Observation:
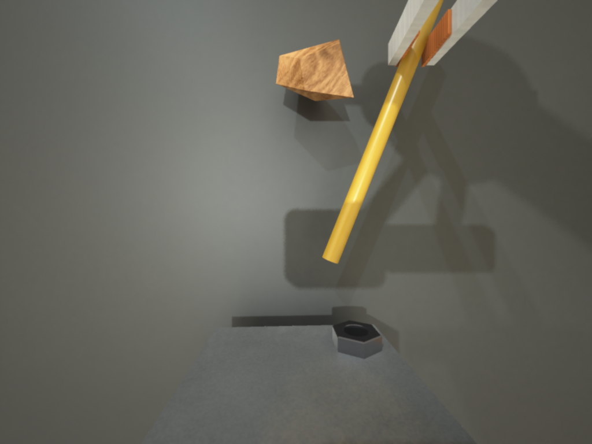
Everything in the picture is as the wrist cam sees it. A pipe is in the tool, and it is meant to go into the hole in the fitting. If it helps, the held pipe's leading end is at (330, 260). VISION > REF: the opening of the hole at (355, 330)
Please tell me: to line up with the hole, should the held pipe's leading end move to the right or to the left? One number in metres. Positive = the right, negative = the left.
0.0108

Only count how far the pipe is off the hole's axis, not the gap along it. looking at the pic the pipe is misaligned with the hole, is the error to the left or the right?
to the left

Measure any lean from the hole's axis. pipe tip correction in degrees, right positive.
21

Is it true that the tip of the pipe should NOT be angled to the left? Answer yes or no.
yes

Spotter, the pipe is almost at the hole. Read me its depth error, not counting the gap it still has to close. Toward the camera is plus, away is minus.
-13.1 mm

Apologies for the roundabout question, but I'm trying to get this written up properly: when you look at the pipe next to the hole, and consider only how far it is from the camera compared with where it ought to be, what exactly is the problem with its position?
It's too far from the camera

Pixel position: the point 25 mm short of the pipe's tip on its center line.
(350, 209)

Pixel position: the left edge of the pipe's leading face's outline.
(322, 256)

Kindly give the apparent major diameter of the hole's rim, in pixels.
26

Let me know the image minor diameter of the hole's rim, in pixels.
11

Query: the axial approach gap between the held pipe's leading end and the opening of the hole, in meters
0.0252

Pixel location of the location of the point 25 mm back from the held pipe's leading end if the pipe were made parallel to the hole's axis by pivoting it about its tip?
(330, 205)

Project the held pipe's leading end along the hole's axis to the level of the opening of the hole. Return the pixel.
(330, 314)
